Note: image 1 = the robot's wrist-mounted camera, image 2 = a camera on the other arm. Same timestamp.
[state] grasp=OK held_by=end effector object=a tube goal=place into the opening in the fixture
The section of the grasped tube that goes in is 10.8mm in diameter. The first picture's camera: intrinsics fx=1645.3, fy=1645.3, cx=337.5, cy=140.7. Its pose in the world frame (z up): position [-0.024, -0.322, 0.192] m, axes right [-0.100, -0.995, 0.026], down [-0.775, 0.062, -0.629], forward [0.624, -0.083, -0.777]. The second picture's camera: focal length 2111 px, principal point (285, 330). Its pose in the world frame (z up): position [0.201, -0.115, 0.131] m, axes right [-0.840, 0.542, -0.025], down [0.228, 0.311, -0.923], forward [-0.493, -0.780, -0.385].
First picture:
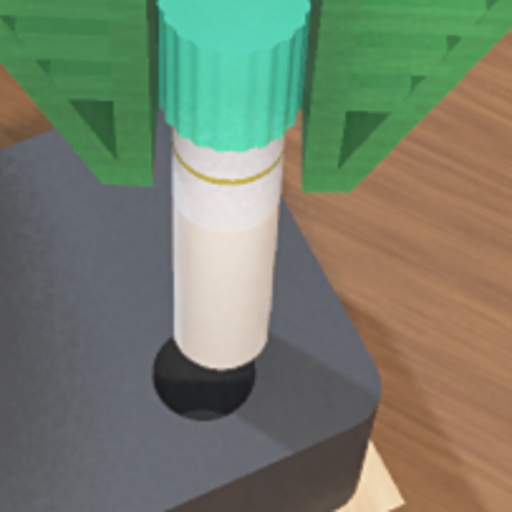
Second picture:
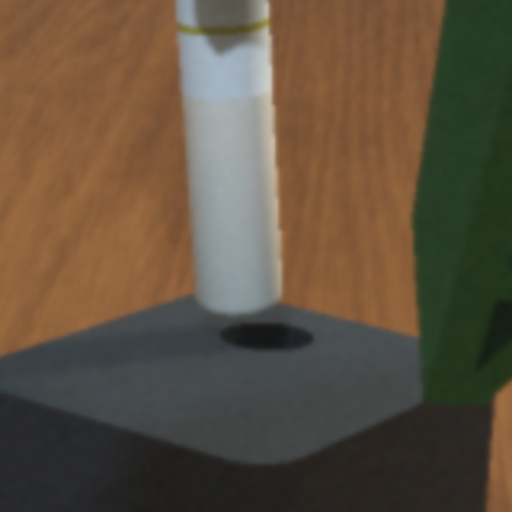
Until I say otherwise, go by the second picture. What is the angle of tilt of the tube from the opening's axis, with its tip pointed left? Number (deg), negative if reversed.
-5
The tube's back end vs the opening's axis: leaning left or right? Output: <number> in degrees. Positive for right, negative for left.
-5
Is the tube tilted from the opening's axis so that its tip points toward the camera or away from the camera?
Away
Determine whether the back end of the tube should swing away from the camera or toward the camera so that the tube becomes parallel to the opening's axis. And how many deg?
3° away
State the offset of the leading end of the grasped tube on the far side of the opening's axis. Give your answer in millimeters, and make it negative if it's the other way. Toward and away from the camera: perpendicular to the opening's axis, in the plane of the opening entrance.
0.1
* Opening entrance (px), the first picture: (203, 372)
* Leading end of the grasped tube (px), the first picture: (221, 332)
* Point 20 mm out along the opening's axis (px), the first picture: (206, 291)
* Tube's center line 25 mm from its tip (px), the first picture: (226, 199)
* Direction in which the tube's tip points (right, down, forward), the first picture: [-0.08, 0.63, 0.78]
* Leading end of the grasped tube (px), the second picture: (239, 301)
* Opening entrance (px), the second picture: (266, 336)
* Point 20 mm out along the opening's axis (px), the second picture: (273, 179)
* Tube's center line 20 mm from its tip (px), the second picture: (230, 144)
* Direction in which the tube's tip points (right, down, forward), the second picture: [0.05, 0.94, 0.34]
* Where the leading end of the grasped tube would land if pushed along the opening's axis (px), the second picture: (238, 334)
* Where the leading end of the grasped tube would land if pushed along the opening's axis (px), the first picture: (220, 348)
